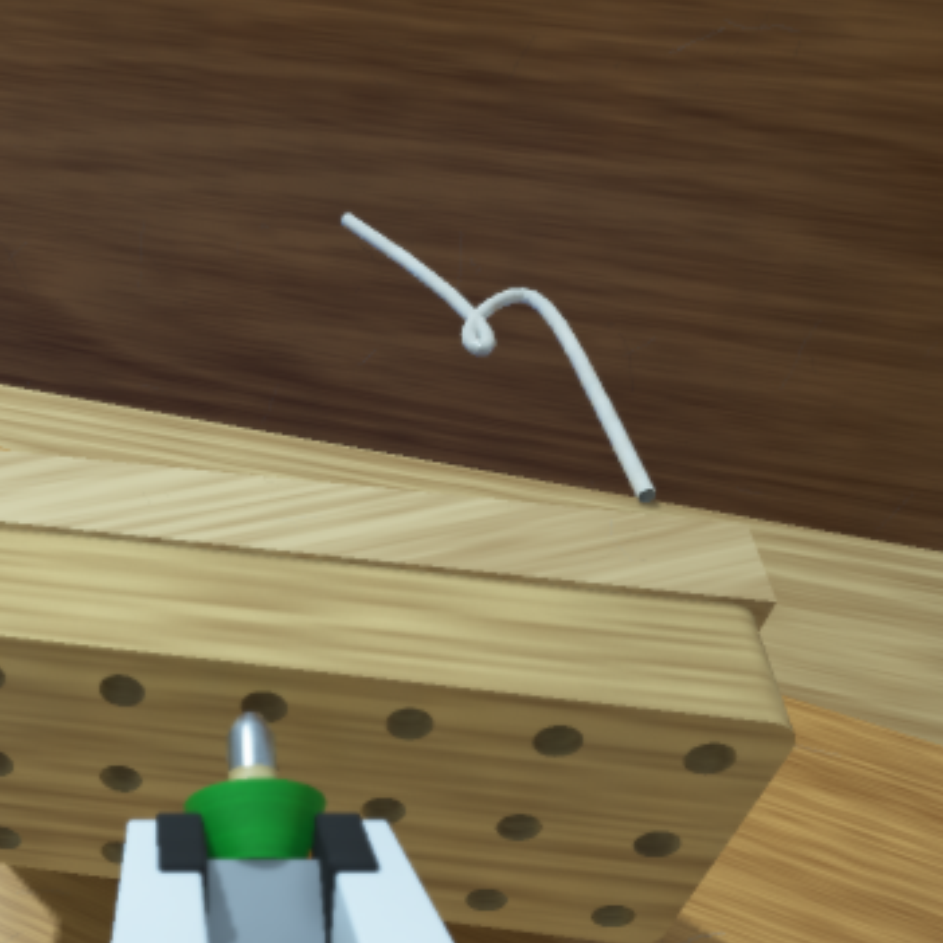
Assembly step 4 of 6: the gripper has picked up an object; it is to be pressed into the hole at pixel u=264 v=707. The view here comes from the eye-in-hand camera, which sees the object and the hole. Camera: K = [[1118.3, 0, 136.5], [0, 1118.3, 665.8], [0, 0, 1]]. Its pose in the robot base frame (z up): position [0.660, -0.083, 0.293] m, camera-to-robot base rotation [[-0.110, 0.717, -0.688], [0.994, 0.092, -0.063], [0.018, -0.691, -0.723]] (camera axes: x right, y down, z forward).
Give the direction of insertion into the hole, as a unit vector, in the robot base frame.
[-1.00, 0.03, 0.00]

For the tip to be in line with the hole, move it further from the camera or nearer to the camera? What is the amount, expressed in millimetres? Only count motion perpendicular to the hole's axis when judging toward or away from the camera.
further, 19.5 mm

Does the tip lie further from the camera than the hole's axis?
no

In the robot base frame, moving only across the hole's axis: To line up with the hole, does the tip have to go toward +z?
no

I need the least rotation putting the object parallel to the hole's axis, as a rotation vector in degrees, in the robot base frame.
[0, -15, -8]

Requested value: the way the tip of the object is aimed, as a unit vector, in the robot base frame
[-0.96, -0.11, 0.25]

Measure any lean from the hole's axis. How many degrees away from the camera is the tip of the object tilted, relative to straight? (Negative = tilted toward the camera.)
-15°

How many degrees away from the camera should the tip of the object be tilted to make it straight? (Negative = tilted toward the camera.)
15°

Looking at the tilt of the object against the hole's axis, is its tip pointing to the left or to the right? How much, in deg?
left, 7°

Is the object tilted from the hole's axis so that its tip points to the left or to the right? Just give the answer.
left

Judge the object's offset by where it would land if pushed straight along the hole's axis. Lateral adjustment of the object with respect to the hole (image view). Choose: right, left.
Right

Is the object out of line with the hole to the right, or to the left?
left

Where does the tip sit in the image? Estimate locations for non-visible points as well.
(249, 718)

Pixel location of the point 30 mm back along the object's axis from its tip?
(260, 909)

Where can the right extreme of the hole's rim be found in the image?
(287, 709)

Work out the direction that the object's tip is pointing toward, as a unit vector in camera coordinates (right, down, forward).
[0.00, -0.87, 0.49]

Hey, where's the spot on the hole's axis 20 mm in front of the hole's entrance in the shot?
(256, 796)

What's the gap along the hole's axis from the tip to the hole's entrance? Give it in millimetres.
20.2 mm

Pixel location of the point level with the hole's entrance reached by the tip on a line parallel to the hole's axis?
(258, 627)

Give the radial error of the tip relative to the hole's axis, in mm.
19.7 mm
